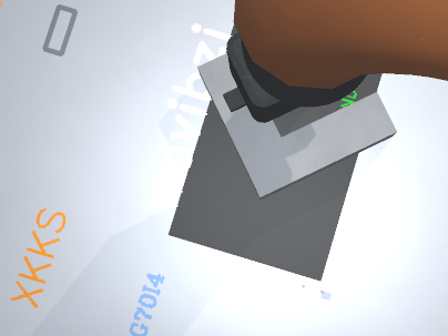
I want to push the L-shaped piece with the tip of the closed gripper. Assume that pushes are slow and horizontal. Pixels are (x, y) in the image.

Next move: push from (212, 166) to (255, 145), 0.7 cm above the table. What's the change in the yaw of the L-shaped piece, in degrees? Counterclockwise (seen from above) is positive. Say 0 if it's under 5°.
0

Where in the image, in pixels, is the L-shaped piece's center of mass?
(286, 130)

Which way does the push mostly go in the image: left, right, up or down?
right
